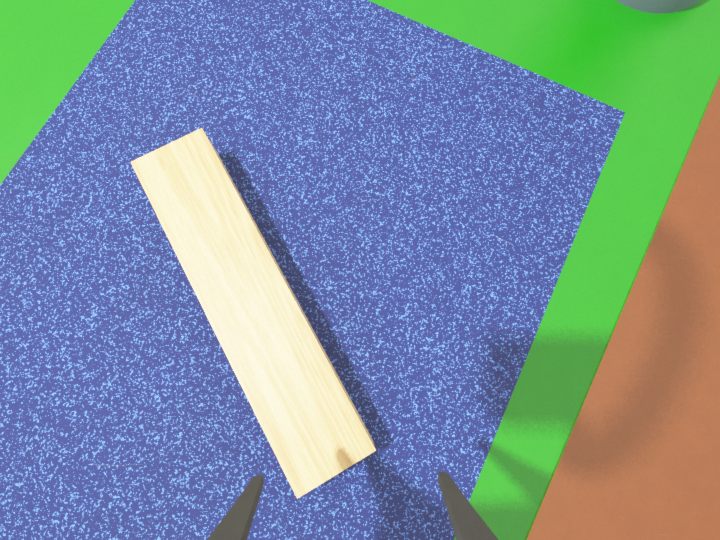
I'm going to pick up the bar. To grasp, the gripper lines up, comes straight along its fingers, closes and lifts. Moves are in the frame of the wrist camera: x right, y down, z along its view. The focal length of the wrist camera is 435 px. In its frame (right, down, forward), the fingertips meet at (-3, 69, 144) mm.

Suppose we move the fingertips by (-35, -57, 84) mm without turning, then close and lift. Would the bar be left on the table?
Yes.

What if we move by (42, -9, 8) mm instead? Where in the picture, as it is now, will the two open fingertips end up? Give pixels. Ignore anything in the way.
(390, 442) and (554, 439)

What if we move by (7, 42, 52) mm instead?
(305, 517) and (434, 515)

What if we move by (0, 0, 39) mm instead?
(284, 434) and (421, 432)
